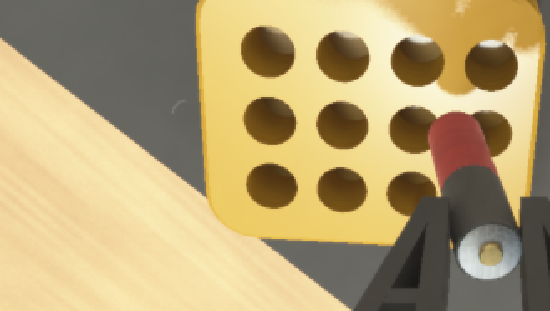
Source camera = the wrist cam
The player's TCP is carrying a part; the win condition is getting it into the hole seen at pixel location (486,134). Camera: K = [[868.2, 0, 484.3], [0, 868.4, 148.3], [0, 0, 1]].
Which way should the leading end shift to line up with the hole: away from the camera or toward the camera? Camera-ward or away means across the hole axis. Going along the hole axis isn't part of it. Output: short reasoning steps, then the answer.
Leading end at [454, 135], hole at [486, 134]
Gap along the axis ≈ 20.9 mm
Pushed straight in, it lands at [456, 98]
Its miss has a component of 36.1 px toward the camera
Scale that way ≈ 4.27 px/mm
Offset = 36.1 / 4.27 = 8.5 mm
So: away

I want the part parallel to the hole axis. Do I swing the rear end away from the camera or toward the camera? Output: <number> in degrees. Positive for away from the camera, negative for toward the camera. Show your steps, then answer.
Leading end at [454, 135]
30 mm back along its center line: [476, 207]
If it were straight, that would be at [451, 206]
The difference has a component of 2.1 px away from the camera
At about 5.47 px/mm, that's 2.1 / 5.47 = 0.4 mm
Its rear end leans asin(0.4 / 30) = 1° that way, so its leading end points toward the camera
So: -1

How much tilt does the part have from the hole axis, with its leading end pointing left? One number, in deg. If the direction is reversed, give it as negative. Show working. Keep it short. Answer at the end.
Leading end at [454, 135]
30 mm back along its center line: [476, 207]
If it were straight, that would be at [451, 206]
The difference has a component of 25.0 px right
At about 6.14 px/mm, that's 25.0 / 6.14 = 4.1 mm
Its rear end leans asin(4.1 / 30) = 8° that way, so its leading end points left
So: 8

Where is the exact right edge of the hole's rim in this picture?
[512, 134]

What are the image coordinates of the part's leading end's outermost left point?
[429, 137]

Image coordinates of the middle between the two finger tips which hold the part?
[484, 223]

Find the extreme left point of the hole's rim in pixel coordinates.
[460, 134]

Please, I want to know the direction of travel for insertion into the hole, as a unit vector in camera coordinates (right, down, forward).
[-0.01, -0.40, 0.92]

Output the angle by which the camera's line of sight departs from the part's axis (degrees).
24

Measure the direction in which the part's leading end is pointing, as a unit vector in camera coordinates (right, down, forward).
[-0.15, -0.41, 0.90]

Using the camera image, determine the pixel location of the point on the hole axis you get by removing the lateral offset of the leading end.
[487, 174]
